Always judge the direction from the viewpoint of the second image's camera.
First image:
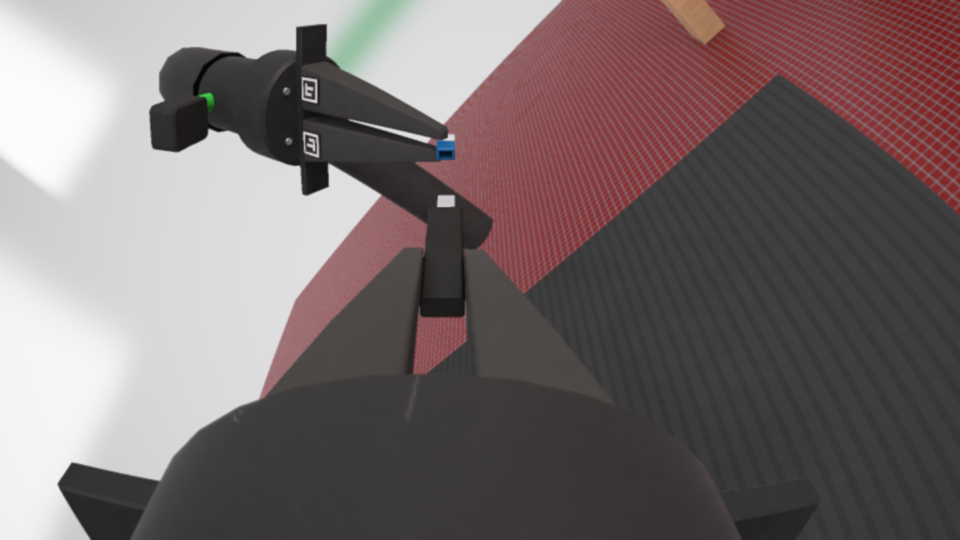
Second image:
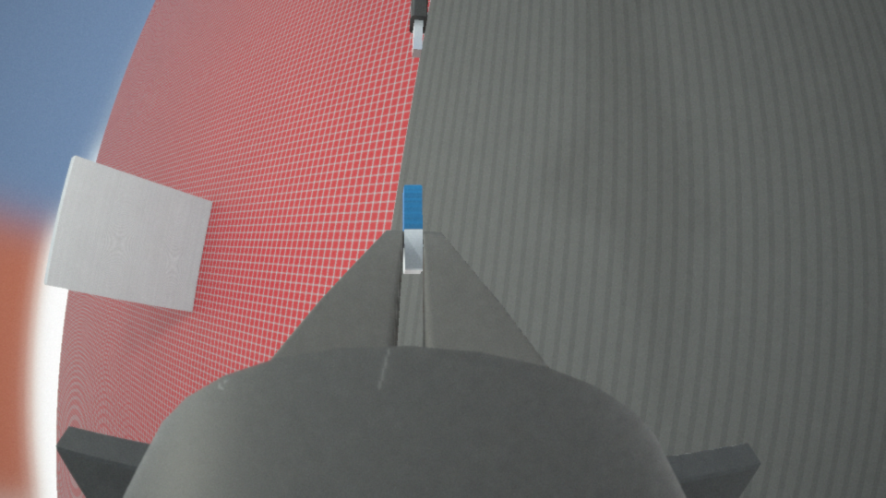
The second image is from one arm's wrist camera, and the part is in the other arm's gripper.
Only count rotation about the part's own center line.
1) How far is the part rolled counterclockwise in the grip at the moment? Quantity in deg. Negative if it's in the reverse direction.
-3
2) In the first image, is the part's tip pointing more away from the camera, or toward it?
away
